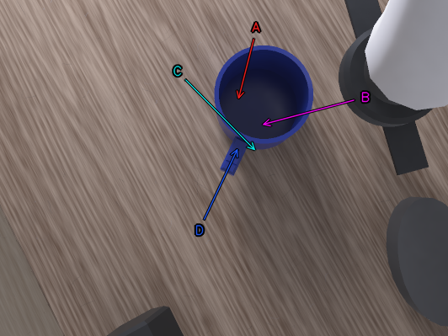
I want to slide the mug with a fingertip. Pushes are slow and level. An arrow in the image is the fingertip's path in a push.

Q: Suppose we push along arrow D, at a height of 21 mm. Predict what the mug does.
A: It slides along with almost no turn.
